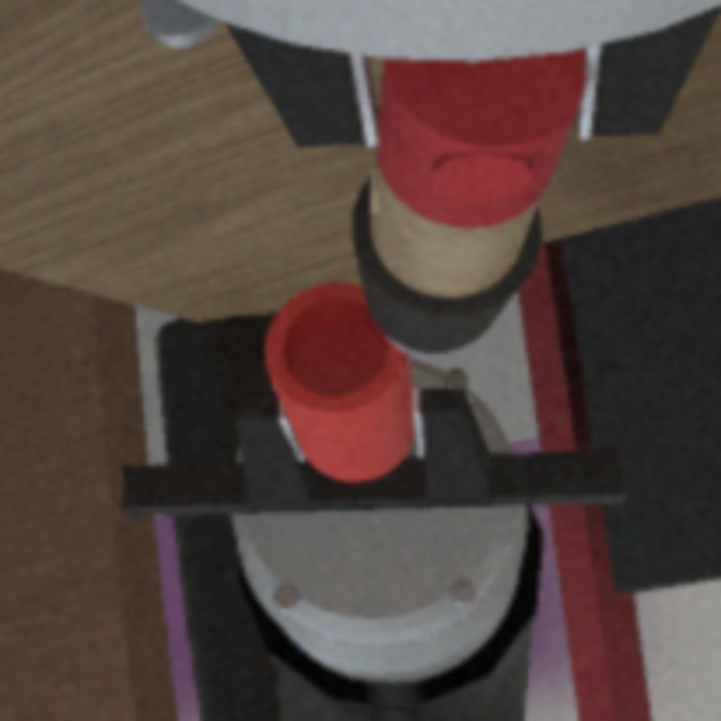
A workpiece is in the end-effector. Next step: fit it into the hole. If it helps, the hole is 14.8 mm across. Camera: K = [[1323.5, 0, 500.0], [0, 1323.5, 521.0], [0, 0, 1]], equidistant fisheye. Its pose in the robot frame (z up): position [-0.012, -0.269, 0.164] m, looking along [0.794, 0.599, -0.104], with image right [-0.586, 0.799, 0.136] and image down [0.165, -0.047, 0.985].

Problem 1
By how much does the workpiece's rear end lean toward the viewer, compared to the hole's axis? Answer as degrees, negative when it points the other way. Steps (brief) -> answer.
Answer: Leading end at [426, 315]
50 mm back along its center line: [467, 141]
If it were straight, that would be at [414, 138]
The difference has a component of 9.8 px toward the viewer
At about 8.44 px/mm, that's 9.8 / 8.44 = 1.2 mm
Its rear end leans asin(1.2 / 50) = 1° that way, so its leading end points away from the viewer
=> 1

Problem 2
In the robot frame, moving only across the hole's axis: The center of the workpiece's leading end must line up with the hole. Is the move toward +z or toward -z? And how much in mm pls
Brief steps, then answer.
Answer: Move to the right ≈ -13.1 mm, along [-0.55, 0.83, -0.04]
Move away from the viewer ≈ -0.9 mm, along [0.11, 0.03, -0.99]
z: -13.1 × -0.04 + -0.9 × -0.99 = 1.4 mm
=> 1.4 mm +z

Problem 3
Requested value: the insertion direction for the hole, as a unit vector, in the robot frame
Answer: [0.83, 0.55, 0.11]

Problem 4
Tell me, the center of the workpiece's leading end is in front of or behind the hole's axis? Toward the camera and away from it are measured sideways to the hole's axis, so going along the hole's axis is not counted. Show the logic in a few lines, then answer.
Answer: Leading end at [426, 315], hole at [335, 346]
Gap along the axis ≈ 3.5 mm
Pushed straight in, it lands at [427, 325]
Its miss has a component of 6.1 px away from the viewer
Scale that way ≈ 6.66 px/mm
Offset = 6.1 / 6.66 = 0.9 mm
=> behind

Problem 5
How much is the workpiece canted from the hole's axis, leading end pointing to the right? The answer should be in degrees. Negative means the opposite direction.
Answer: -6

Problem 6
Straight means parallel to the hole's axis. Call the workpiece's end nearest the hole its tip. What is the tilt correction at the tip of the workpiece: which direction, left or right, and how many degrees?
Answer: Right, 6°

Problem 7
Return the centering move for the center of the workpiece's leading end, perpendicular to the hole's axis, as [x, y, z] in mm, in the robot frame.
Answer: [7.1, -10.9, 1.4]

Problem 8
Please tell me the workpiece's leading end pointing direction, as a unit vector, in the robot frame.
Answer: [0.88, 0.46, 0.09]

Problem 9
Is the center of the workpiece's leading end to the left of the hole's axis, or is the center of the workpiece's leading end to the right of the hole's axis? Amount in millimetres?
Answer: 13.1 mm right

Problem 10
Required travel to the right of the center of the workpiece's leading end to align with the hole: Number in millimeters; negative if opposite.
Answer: -13.1

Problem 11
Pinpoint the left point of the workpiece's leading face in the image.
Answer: [382, 321]

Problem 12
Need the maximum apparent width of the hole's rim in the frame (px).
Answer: 105

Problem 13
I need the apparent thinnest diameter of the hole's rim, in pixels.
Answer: 97

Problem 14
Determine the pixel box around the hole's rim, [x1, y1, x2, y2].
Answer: [284, 298, 388, 396]

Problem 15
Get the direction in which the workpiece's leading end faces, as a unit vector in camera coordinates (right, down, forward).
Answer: [-0.14, 0.21, 0.97]

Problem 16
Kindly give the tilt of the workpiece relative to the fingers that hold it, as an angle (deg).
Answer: 8
